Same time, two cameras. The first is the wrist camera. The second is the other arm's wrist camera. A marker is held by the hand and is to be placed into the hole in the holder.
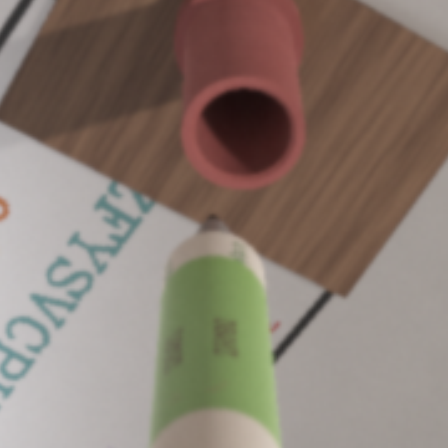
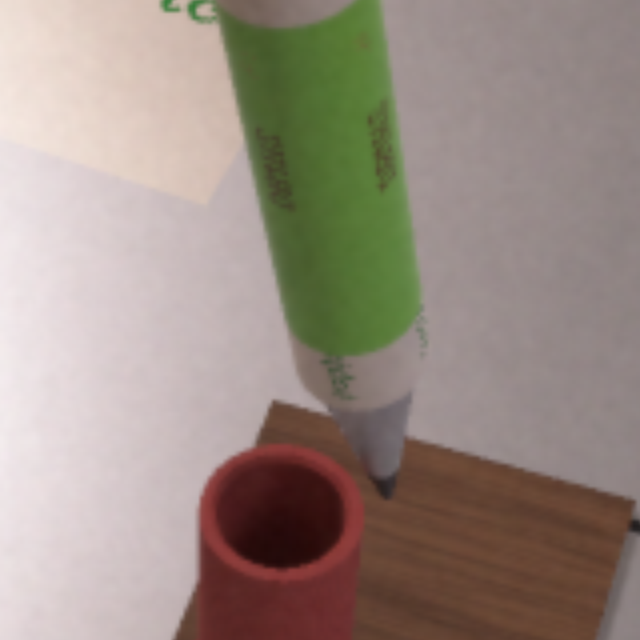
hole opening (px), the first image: x=243, y=134
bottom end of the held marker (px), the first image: x=212, y=218
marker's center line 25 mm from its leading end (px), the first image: x=213, y=272
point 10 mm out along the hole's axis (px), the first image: x=244, y=161
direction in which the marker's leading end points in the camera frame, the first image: [0.00, -0.34, 0.94]
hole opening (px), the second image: x=281, y=511
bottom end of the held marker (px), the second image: x=387, y=494
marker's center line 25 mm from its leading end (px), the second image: x=364, y=371
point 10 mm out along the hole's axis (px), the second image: x=283, y=463
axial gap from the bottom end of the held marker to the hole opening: 7.4 mm
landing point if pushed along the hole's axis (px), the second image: x=383, y=530
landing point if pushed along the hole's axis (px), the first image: x=212, y=197
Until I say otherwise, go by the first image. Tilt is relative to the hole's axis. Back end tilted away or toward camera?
toward
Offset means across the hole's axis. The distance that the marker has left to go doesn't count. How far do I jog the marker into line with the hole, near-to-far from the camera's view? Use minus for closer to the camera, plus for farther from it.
-11.2 mm
